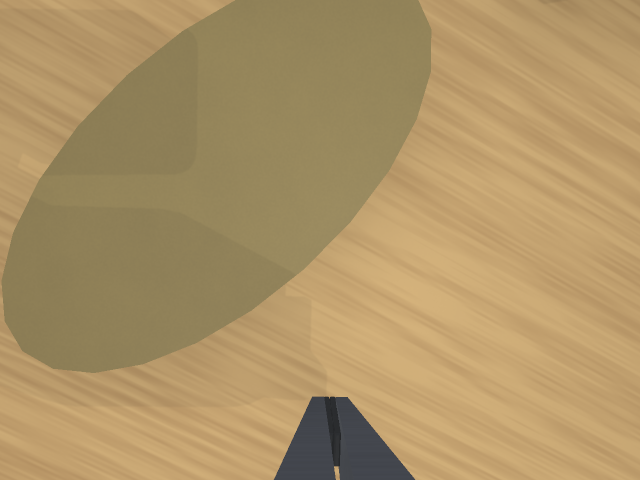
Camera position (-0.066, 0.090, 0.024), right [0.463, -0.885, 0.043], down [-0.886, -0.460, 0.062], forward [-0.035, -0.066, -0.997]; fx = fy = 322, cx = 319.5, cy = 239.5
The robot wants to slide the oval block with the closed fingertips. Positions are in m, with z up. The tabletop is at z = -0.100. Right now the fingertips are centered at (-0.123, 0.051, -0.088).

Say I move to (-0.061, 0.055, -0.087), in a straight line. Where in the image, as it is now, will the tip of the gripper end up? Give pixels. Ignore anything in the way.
(402, 252)

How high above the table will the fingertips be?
0.013 m

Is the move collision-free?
Yes

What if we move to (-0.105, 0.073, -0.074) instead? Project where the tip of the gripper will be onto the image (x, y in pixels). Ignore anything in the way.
(295, 356)

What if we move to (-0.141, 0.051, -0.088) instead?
(306, 452)
